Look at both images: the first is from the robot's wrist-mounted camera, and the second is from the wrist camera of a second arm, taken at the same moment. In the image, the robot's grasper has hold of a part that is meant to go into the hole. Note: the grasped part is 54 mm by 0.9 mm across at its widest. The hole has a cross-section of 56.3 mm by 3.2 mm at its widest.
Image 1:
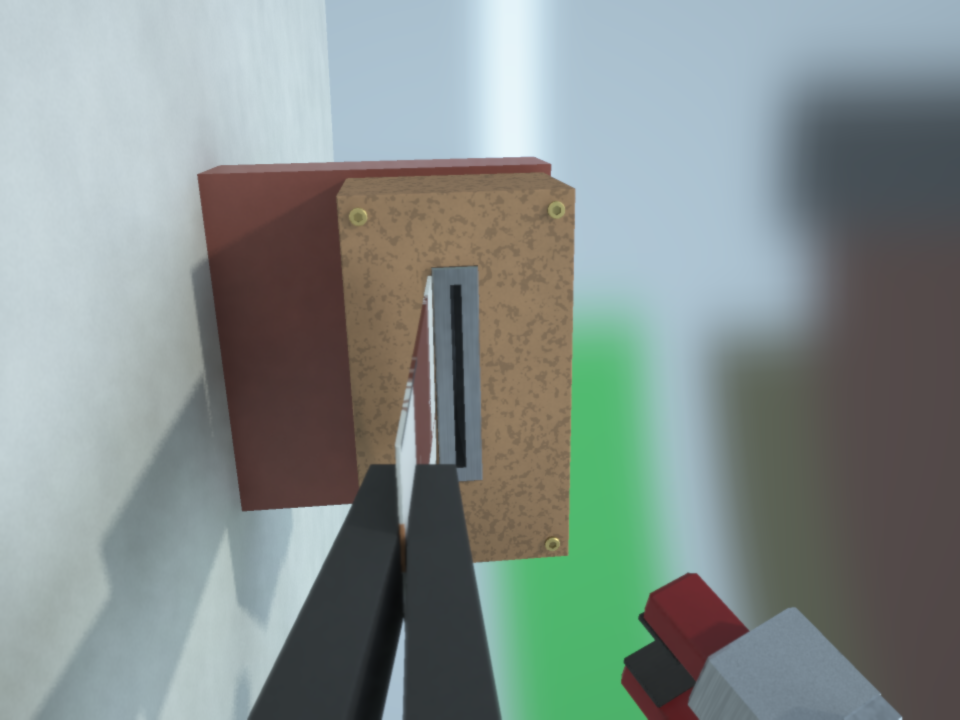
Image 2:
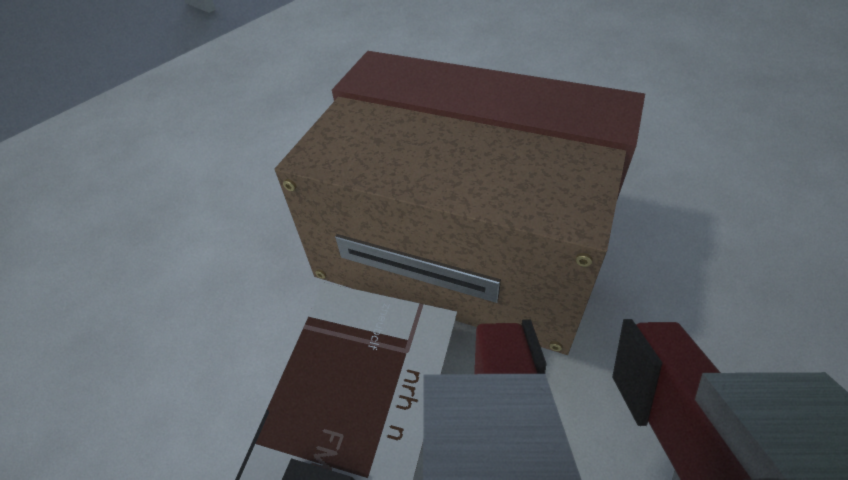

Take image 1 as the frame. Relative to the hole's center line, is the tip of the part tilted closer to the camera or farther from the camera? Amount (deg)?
closer, 5°
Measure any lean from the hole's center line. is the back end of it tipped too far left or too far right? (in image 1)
left
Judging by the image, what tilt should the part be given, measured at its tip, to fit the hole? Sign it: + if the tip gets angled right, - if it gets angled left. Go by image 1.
-7°
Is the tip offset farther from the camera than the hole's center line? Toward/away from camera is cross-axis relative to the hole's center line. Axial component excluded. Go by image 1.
no
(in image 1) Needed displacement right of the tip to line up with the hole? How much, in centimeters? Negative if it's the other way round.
+0.7
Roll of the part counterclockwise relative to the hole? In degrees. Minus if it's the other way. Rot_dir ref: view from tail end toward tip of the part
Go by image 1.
-1
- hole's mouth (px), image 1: [458, 379]
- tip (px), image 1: [432, 370]
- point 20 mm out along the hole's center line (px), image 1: [464, 405]
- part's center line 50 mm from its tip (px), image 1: [419, 468]
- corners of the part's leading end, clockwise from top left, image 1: [428, 280], [431, 280], [436, 451], [432, 451]
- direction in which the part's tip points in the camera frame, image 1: [0.00, -0.41, 0.91]
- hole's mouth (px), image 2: [413, 269]
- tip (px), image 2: [388, 296]
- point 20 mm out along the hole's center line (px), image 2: [392, 311]
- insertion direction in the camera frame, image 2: [0.37, -0.71, 0.60]
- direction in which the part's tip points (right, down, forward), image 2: [0.27, -0.80, 0.54]
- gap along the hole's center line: 1.0 cm
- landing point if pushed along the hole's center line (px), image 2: [398, 276]
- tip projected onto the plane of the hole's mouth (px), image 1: [430, 358]
